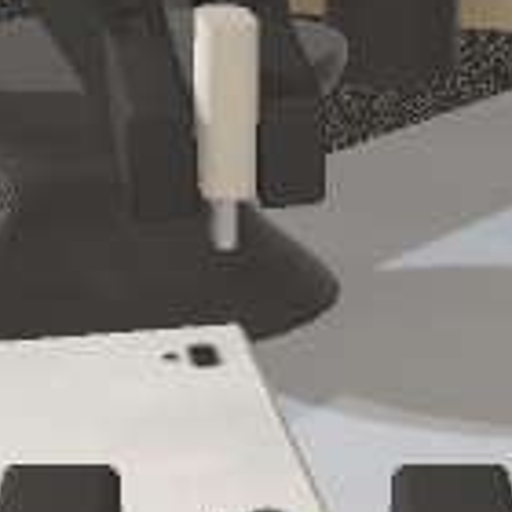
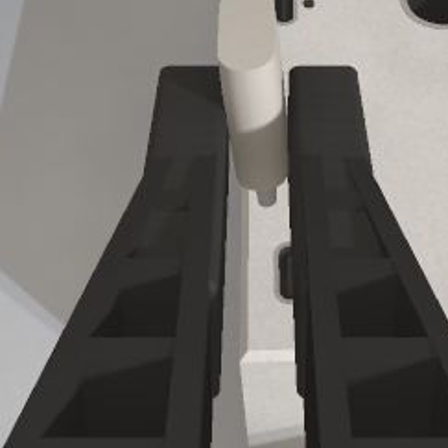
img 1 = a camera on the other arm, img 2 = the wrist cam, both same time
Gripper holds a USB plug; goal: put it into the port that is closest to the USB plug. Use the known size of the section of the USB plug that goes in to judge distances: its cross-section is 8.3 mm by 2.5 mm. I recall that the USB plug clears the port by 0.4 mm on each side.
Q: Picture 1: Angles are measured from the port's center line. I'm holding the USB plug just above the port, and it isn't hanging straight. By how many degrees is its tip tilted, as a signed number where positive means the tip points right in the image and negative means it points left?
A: -3°

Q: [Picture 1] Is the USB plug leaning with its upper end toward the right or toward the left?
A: Its upper end is leaning toward the right.

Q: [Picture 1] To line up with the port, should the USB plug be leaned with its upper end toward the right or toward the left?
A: Its upper end should be leaned toward the left.

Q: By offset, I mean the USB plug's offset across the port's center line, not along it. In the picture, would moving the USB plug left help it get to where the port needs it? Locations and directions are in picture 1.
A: Yes

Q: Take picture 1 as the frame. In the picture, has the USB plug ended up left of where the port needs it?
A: No

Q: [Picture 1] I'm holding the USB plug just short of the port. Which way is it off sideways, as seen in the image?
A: Right.

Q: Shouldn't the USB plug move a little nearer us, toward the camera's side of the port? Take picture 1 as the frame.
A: No

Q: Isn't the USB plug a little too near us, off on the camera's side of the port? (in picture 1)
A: Yes
